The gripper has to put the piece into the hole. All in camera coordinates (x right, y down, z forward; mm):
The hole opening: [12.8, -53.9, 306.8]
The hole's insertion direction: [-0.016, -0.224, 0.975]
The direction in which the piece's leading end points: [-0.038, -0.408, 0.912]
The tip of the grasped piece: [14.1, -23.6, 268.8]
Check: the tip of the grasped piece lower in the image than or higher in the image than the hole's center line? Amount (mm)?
21.0 mm lower

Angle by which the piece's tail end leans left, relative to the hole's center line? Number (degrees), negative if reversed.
-1

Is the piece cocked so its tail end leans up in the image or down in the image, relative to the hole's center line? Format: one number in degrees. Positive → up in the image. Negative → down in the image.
-11
